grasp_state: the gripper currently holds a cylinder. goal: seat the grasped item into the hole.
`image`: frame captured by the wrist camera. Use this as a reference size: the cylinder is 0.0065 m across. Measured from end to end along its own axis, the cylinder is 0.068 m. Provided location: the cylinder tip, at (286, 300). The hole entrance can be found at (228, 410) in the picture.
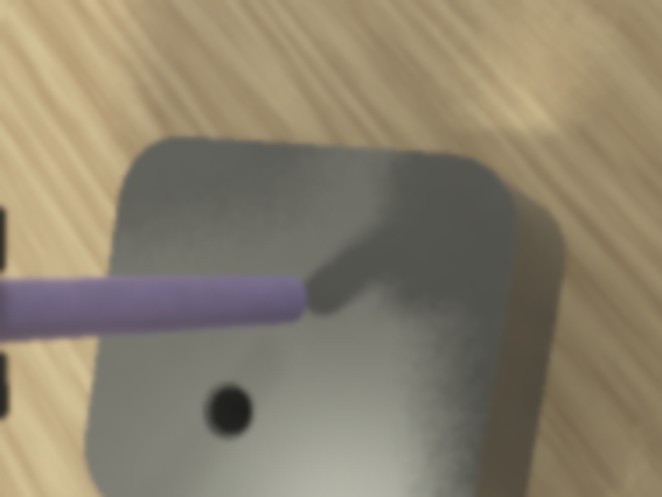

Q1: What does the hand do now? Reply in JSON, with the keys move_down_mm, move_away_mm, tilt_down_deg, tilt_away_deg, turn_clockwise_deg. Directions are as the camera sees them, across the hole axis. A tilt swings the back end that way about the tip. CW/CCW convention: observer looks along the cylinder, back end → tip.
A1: {"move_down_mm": 15.7, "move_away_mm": 12.3, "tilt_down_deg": -5, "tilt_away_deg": -10, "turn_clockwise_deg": 0}
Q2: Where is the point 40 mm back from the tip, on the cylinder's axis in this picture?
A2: (62, 308)
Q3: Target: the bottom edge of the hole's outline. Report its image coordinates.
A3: (227, 435)
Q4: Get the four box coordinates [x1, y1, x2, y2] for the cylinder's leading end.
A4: [267, 276, 306, 324]
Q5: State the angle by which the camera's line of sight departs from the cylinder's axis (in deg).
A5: 35.6°
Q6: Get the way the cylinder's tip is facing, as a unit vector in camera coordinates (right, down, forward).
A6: [0.63, -0.06, 0.77]
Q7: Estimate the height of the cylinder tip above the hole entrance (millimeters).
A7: 6.7 mm
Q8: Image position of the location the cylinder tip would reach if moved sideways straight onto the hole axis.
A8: (205, 412)
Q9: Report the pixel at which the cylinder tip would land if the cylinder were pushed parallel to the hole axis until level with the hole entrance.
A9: (307, 302)
